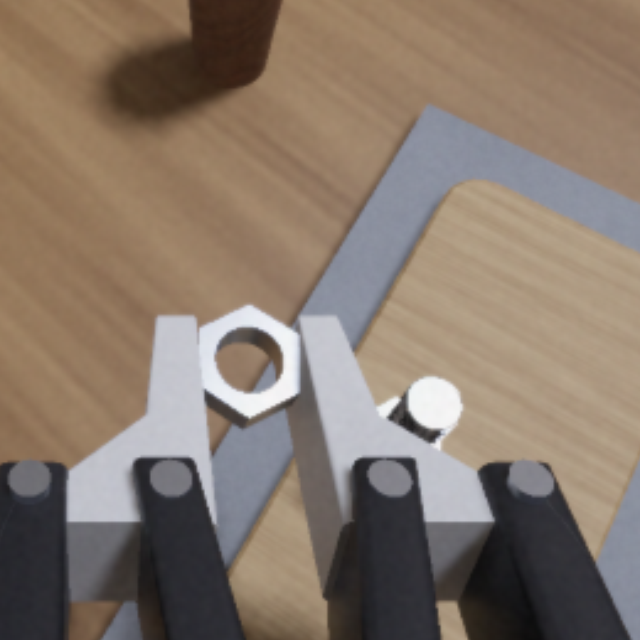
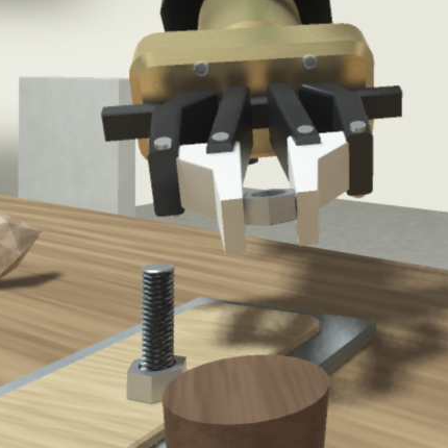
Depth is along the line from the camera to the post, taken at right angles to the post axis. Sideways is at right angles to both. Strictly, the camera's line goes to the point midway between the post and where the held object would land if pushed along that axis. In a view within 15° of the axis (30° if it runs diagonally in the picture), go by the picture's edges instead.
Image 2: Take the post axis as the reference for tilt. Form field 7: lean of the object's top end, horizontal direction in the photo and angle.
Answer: Left, 4°
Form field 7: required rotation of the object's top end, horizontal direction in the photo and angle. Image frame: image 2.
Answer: Right, 4°
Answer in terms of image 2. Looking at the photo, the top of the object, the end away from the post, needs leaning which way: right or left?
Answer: right
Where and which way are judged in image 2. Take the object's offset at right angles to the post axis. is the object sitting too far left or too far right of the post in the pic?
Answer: too far right
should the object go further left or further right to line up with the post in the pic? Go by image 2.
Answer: further left
